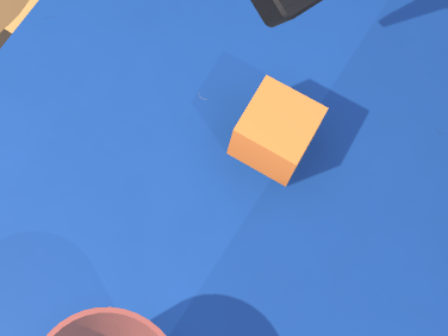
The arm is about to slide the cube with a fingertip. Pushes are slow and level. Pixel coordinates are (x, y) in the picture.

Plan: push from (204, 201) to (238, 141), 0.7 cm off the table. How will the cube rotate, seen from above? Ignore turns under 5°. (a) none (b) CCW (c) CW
c
